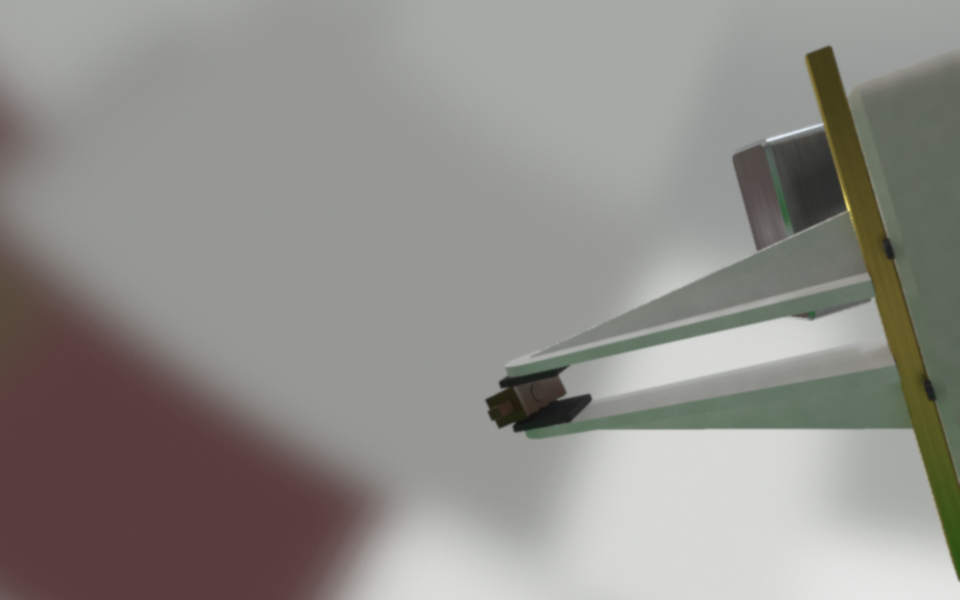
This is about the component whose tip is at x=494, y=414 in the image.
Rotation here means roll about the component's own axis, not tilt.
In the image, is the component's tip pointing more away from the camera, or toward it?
Toward

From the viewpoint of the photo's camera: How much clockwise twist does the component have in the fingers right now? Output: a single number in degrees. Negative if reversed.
-12
